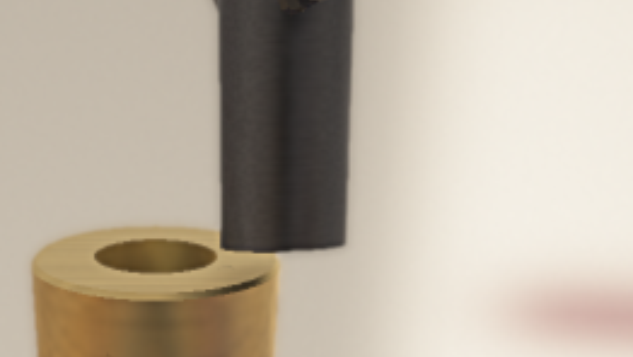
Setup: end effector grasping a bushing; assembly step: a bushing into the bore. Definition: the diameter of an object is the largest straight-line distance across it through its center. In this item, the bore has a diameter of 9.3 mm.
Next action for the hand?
Tilt the bushing's back end 2 degrees right and 10 degrees toward the camera, pivoting on its leading end. Shift the bushing 9.2 mm left and 4.6 mm away from the camera. Then guide it straight in.
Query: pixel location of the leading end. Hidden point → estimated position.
[283, 246]
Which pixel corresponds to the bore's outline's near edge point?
[152, 273]
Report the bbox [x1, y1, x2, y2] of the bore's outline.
[94, 239, 217, 273]
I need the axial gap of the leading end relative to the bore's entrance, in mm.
2.1 mm
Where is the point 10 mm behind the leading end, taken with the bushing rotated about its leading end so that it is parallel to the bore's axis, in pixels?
[292, 91]
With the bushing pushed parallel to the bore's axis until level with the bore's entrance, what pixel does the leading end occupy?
[281, 276]
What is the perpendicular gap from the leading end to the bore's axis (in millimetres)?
10.3 mm
